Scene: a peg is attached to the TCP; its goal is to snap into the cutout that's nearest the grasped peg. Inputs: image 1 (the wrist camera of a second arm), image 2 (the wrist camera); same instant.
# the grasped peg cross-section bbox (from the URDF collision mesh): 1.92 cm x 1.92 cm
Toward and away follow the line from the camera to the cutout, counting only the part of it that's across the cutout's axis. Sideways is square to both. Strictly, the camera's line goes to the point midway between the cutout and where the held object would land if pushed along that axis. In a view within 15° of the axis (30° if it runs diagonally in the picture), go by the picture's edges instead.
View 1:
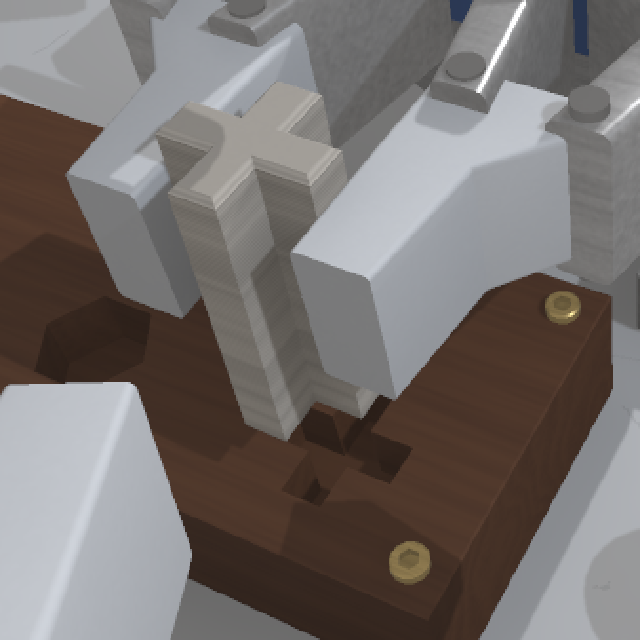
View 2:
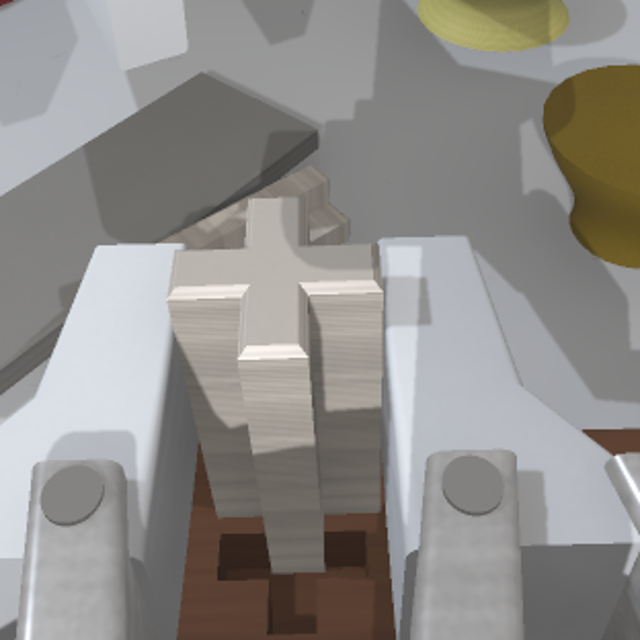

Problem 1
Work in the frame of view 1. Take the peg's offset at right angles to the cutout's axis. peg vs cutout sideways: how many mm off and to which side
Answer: 1.3 mm, left

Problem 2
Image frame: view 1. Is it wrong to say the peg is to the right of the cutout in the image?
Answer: Yes

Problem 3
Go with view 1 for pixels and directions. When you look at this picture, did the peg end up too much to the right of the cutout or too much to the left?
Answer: left

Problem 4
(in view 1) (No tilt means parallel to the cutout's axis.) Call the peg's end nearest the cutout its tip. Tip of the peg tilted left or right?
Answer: Left
